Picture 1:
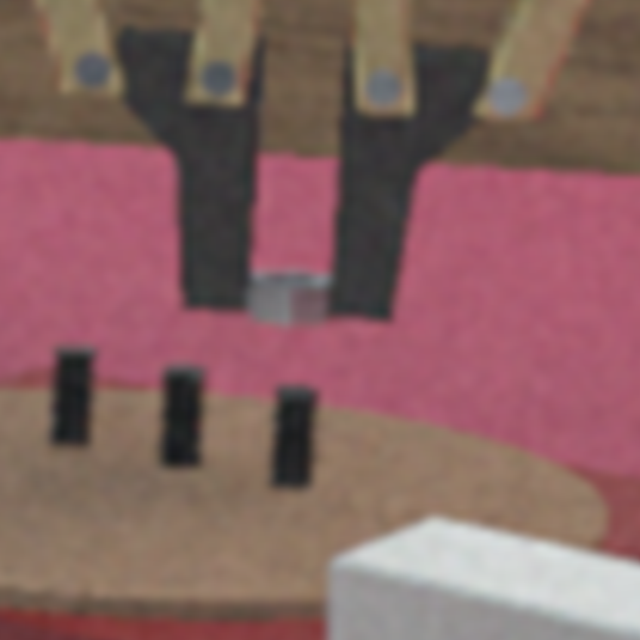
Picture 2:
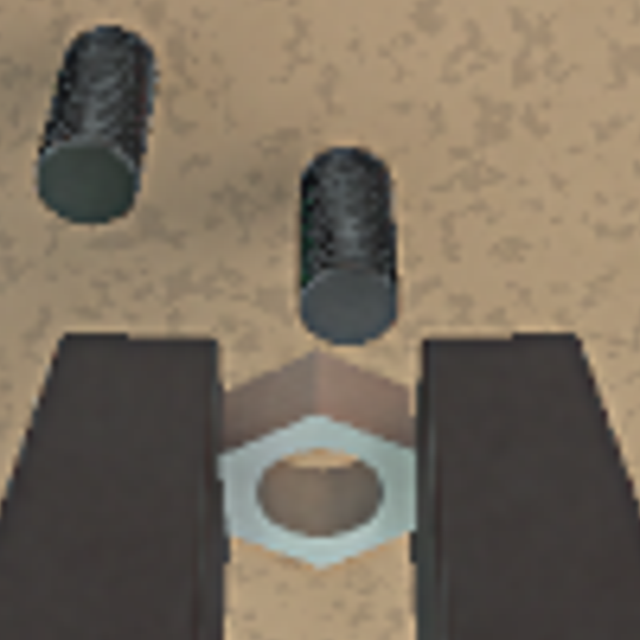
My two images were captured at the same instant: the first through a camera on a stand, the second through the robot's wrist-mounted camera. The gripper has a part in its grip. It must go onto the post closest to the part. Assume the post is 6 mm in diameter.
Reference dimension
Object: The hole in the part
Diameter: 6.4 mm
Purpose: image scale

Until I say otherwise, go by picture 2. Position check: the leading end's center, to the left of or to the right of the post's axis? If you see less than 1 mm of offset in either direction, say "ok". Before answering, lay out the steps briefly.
Leading end at (319, 425), post at (348, 309)
Gap along the axis ≈ 9.0 mm
Pushed straight on, it lands at (319, 318)
Its miss has a component of 29.0 px left
Scale that way ≈ 17.73 px/mm
Offset = 29.0 / 17.73 = 1.6 mm
=> Left
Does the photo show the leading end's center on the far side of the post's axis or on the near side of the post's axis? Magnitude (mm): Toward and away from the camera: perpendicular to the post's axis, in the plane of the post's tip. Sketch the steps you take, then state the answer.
Picture 2: leading end at (319, 425), post at (348, 309)
Picture 1: leading end at (287, 318), post at (296, 388)
Let g be the gap along the axis, d the offset away from picture 2's camera, and s the offset to the right in picture 2
s ≈ -1.6 mm
In picture 2 it looks 6.1 mm out along the axis: 0.63 g + 0.78 d + 0.01 s = 6.1
In picture 1 it looks 8.7 mm out along the axis: 0.98 g - 0.21 d = 8.7
Solving: g = 9.0 mm, d = 0.6 mm
=> Far side, 0.6 mm
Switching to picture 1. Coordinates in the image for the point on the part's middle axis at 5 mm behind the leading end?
(290, 278)
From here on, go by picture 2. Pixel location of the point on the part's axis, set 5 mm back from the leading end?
(319, 492)
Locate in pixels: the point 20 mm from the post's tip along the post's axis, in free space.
(354, 572)
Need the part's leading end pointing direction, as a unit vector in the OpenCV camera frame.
[0.00, -0.44, 0.90]
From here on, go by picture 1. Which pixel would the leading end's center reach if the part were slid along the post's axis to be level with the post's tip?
(283, 389)
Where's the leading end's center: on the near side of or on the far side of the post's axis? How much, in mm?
Near side, 0.6 mm
